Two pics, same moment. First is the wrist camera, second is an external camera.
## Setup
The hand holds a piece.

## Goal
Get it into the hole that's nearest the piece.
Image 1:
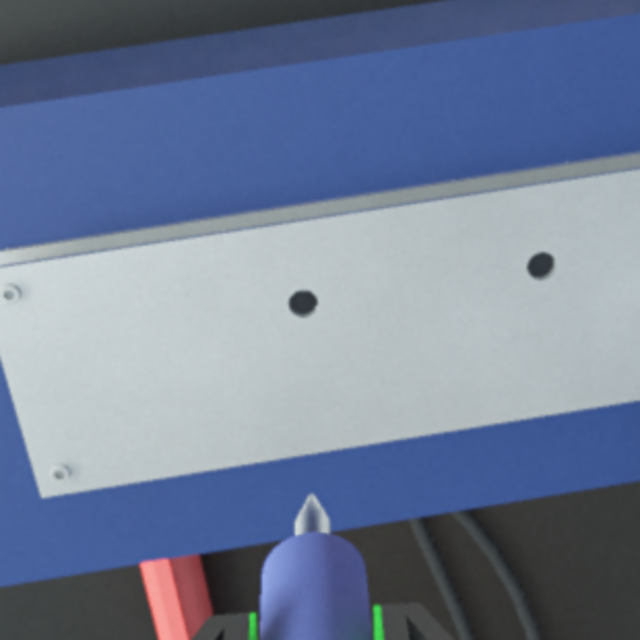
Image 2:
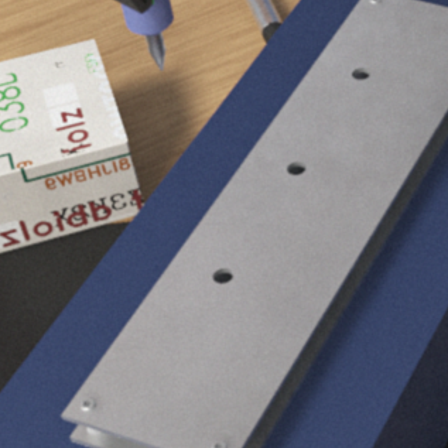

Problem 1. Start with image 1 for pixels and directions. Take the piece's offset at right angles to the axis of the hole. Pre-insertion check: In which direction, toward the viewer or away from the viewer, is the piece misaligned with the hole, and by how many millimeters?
Toward the viewer, 5.3 mm
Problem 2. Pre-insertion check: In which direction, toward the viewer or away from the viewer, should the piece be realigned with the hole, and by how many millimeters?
Away from the viewer, 5.3 mm
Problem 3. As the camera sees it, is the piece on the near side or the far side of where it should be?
the near side
